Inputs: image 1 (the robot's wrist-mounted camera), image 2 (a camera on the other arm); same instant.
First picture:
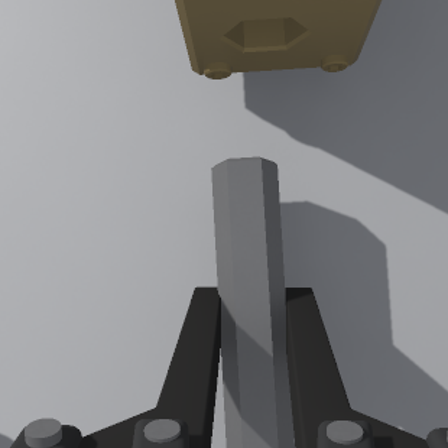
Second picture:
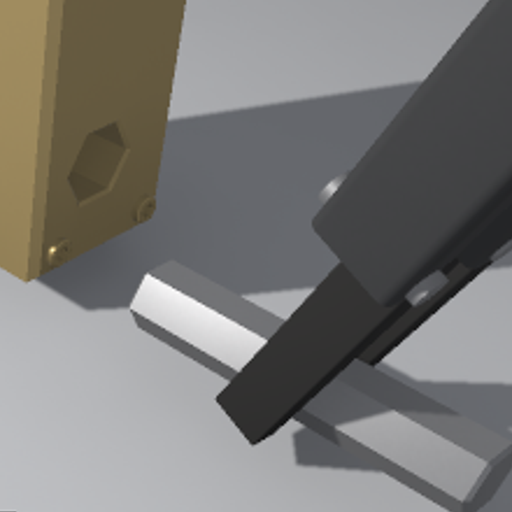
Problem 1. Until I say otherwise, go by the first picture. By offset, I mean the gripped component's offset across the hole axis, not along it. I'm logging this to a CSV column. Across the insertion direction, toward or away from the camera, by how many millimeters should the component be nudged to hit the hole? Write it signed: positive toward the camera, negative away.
15.1
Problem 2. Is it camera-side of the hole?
No.
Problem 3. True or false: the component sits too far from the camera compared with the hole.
True
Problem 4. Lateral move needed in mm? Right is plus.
5.5 mm
